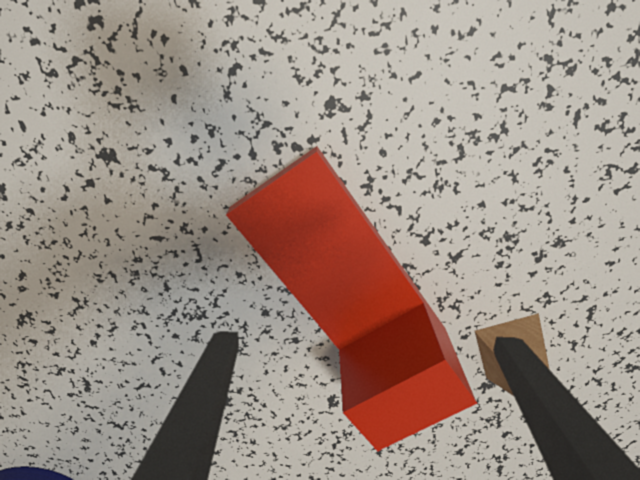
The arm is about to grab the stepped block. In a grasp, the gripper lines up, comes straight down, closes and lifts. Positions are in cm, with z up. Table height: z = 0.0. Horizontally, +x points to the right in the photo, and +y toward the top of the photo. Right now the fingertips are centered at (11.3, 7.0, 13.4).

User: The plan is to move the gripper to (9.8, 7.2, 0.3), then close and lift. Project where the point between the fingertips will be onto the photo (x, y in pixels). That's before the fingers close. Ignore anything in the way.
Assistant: (312, 177)

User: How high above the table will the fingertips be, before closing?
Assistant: 0.3 cm

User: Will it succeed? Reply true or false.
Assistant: false
